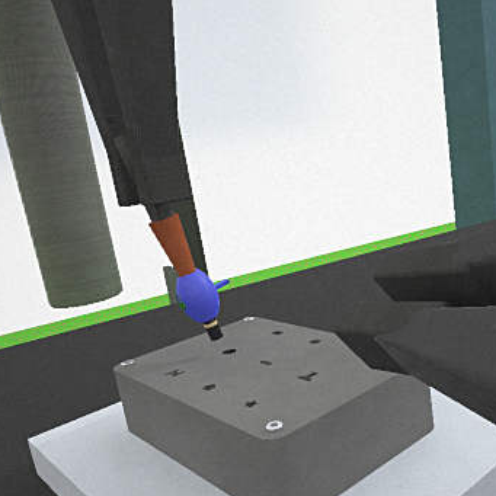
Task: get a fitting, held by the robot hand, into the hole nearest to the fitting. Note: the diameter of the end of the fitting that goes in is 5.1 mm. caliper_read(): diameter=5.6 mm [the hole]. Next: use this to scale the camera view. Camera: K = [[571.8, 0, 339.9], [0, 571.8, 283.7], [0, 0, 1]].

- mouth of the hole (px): (229, 351)
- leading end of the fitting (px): (217, 338)
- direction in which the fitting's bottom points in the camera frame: [0.33, 0.90, 0.30]
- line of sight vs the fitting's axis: 72°
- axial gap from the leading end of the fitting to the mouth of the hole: 6.3 mm
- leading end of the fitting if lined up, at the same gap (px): (226, 336)
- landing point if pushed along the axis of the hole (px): (220, 353)
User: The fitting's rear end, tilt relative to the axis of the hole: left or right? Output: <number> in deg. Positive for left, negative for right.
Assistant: +12
